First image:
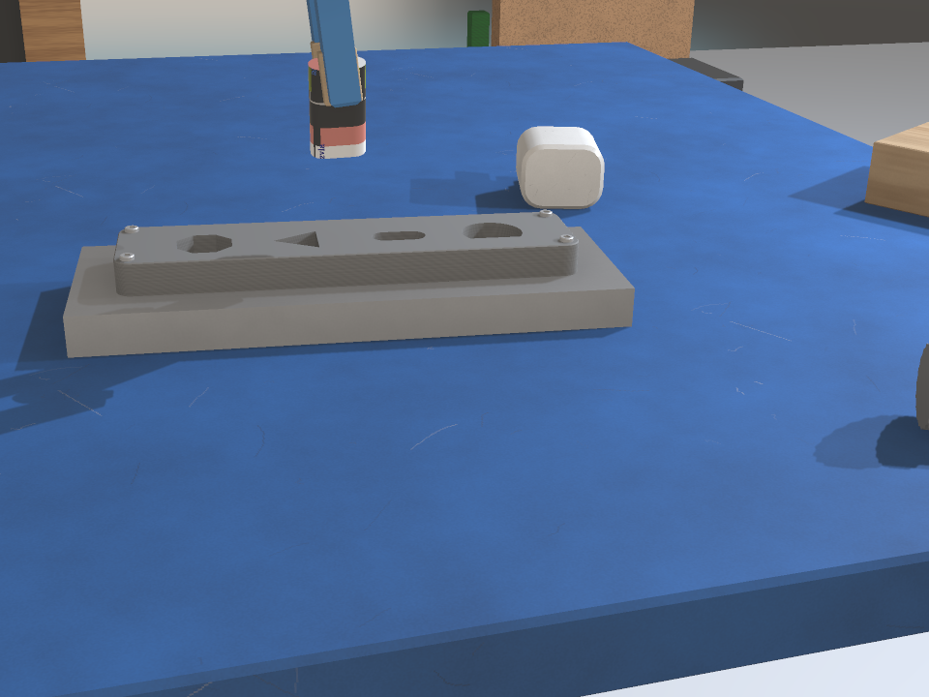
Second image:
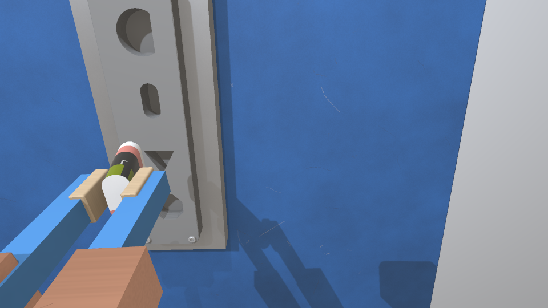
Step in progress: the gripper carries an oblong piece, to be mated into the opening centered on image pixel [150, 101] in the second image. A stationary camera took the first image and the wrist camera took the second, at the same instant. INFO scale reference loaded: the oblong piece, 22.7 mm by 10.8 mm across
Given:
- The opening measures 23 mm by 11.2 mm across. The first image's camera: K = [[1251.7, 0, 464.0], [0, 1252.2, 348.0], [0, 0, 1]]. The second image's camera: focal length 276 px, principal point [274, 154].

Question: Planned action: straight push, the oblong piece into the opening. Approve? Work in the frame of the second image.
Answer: No. Tilt the oblong piece's tail end 15.6° to the left, pivoting on its tip. Twist it 2.7° clockwise, as seen from its tail end. Shift the oblong piece 25.0 mm toward the top of the picture. Then guide it straight in.
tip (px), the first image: [338, 151]
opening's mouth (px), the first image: [398, 235]
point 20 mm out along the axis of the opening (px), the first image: [398, 190]
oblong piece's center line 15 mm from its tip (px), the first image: [337, 118]
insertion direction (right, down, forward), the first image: [-0.02, 0.92, 0.40]
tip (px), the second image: [133, 160]
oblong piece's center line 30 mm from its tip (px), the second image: [123, 187]
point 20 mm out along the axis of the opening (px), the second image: [137, 108]
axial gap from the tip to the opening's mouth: 37.6 mm
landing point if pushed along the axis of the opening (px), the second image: [157, 137]
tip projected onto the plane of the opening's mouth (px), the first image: [339, 238]
